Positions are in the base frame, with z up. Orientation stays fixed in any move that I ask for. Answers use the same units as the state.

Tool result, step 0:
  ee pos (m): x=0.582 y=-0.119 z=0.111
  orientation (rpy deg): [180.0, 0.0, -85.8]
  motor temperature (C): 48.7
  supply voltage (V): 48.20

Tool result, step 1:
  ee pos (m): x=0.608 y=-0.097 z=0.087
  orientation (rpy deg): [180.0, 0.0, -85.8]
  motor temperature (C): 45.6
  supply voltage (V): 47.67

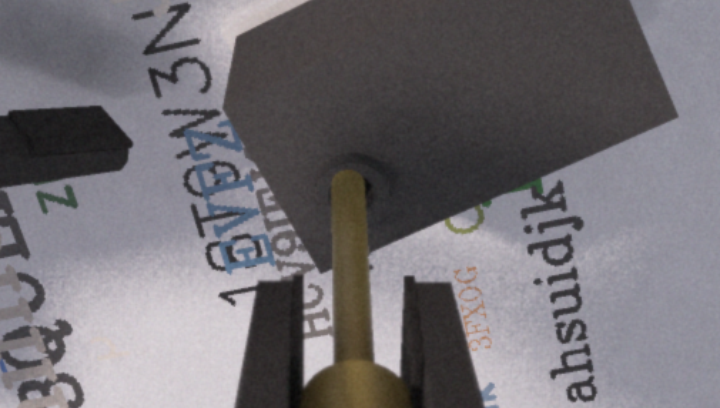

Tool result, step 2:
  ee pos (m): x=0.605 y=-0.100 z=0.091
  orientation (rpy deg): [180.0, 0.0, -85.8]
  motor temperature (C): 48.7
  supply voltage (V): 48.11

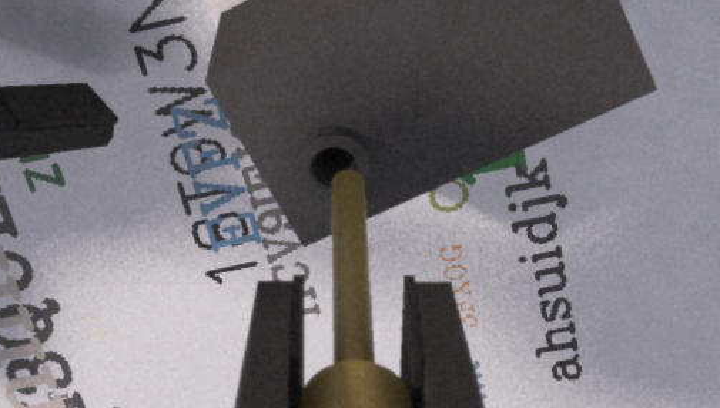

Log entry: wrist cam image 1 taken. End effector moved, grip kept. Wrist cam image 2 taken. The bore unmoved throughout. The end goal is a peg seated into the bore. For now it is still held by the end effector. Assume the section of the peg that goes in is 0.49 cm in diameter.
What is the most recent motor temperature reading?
48.7 C
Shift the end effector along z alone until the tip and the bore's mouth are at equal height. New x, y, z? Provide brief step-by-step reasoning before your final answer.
Now at x=0.605 y=-0.100 z=0.091
Move by x=0.000 y=0.000 z=-0.007
x: 0.605 + 0.000 = 0.605
y: -0.100 + 0.000 = -0.100
z: 0.091 - 0.007 = 0.084
So: x=0.605 y=-0.100 z=0.084
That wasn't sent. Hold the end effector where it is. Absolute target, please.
x=0.605 y=-0.100 z=0.091
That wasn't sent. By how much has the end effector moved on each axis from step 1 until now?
x=-0.003 y=-0.003 z=0.004
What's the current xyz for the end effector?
x=0.605 y=-0.100 z=0.091
